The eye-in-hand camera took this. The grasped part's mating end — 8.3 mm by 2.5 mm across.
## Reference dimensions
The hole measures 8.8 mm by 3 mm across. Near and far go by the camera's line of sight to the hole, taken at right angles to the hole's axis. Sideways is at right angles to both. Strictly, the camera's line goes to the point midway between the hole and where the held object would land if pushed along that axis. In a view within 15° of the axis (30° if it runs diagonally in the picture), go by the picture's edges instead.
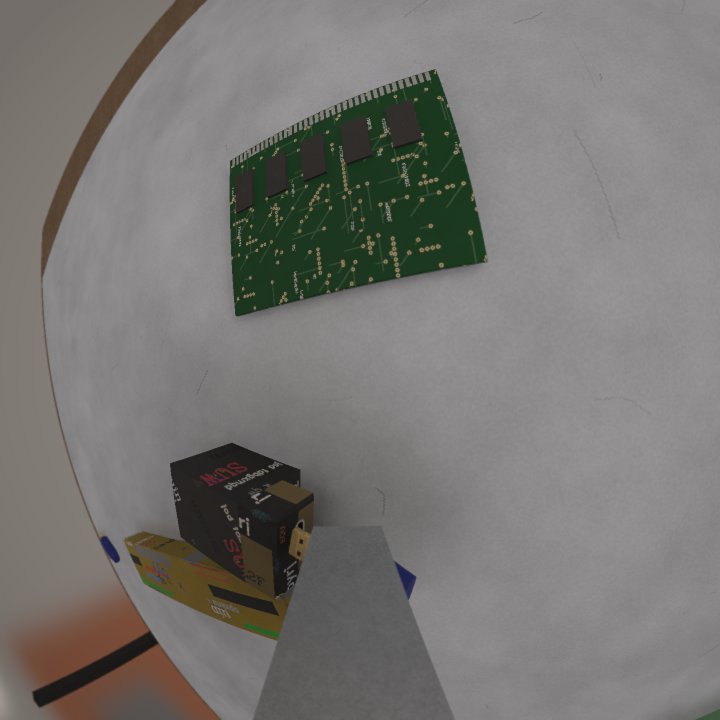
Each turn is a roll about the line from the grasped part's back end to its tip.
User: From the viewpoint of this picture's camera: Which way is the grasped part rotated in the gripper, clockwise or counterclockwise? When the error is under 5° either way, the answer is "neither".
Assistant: Clockwise
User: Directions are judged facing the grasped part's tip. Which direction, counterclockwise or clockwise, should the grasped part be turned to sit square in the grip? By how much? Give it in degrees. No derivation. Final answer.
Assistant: Clockwise, 23°
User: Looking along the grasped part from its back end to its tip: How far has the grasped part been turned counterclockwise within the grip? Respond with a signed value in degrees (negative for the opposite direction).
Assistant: -23
